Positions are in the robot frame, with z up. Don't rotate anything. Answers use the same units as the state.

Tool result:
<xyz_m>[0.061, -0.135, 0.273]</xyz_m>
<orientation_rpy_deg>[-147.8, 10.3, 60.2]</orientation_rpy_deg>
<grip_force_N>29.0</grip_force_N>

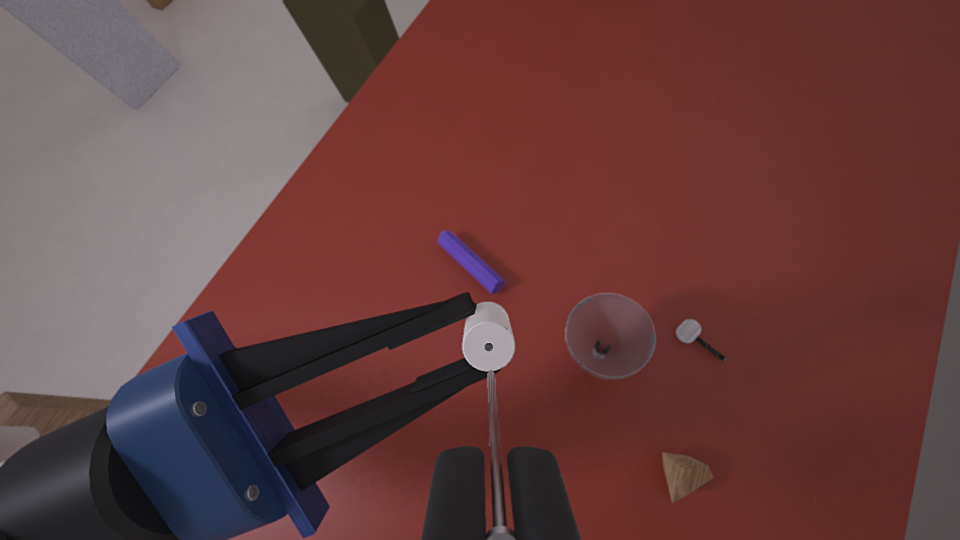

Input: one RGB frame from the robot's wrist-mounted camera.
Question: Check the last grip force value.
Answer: 29.0 N
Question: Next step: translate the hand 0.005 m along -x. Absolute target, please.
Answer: [0.056, -0.135, 0.273]
